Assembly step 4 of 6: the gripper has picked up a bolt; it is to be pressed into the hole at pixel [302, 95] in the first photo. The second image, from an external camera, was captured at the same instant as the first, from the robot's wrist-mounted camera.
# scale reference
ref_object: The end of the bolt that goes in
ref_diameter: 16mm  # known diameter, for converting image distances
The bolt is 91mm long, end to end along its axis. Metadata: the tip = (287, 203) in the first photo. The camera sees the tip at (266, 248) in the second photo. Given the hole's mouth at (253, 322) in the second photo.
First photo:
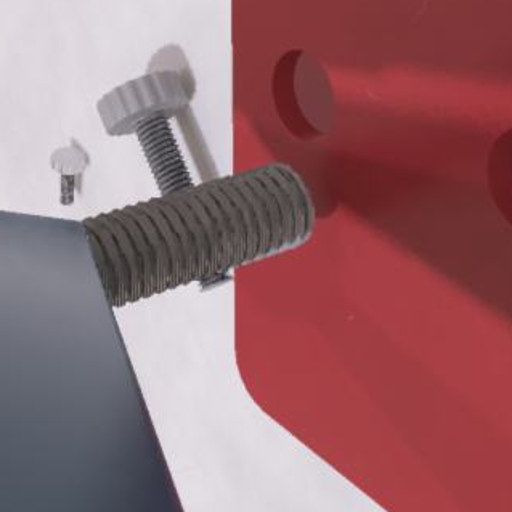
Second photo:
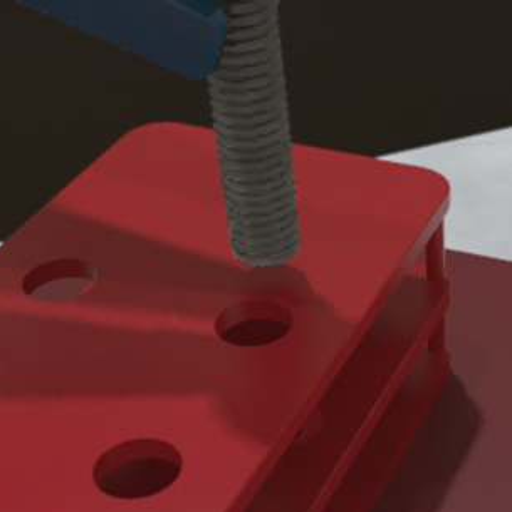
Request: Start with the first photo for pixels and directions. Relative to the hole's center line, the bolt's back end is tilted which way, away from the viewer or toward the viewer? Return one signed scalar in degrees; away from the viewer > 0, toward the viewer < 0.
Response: -0.1
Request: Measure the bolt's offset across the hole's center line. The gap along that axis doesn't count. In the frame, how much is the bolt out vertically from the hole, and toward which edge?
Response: 17.9 mm, toward the bottom edge
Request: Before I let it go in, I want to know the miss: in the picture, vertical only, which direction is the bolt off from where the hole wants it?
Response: Down
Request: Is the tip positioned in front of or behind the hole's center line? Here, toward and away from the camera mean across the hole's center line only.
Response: Behind
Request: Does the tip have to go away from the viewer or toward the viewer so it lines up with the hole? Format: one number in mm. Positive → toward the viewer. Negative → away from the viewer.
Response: 4.1
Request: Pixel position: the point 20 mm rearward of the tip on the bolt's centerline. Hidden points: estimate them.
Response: (197, 232)
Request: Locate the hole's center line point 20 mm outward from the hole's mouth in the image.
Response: (212, 119)
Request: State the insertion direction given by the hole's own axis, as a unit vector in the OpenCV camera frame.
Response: [0.87, -0.22, 0.44]
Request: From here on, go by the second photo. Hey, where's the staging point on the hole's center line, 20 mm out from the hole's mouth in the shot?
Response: (243, 245)
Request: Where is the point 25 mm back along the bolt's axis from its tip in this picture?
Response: (254, 149)
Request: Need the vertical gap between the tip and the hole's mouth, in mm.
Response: 7.2
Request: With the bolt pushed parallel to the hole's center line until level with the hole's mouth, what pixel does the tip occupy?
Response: (269, 275)
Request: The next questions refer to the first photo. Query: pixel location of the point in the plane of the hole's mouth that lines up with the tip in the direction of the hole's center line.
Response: (318, 193)
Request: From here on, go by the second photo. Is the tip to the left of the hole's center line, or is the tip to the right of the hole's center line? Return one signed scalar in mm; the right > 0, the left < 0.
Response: 4.9
